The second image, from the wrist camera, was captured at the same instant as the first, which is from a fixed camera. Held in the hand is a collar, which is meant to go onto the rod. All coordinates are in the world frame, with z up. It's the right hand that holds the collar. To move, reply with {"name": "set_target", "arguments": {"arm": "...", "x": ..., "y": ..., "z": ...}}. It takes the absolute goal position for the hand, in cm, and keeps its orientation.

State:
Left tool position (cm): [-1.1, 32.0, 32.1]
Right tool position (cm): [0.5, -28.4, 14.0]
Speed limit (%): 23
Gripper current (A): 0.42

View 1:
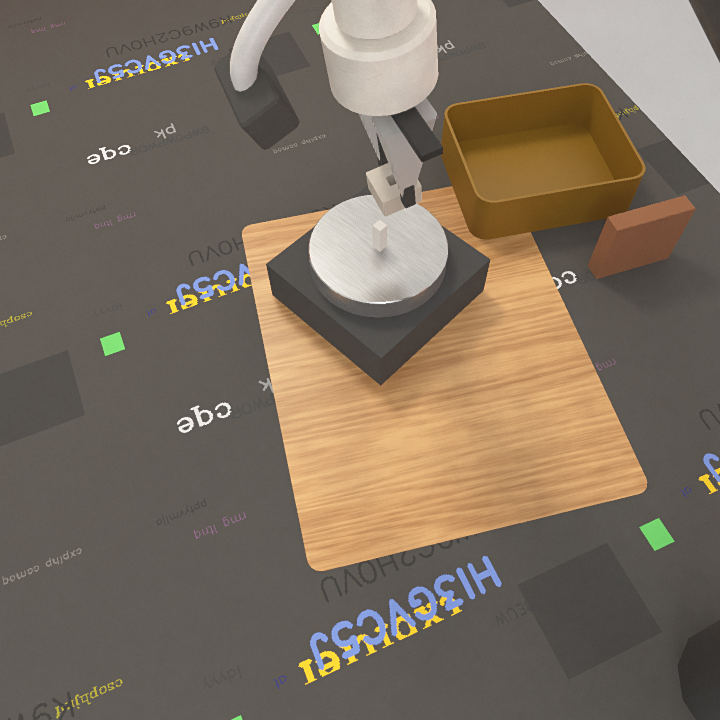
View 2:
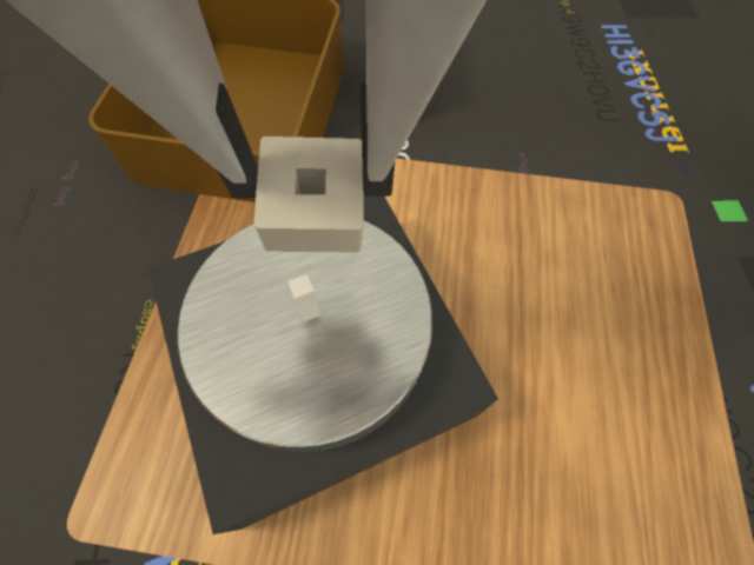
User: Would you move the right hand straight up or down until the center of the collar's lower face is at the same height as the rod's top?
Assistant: {"name": "set_target", "arguments": {"arm": "right", "x": 0.5, "y": -28.4, "z": 10.0}}
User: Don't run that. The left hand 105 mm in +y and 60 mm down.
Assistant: {"name": "set_target", "arguments": {"arm": "left", "x": -1.1, "y": 42.5, "z": 26.1}}
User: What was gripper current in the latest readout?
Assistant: 0.42 A
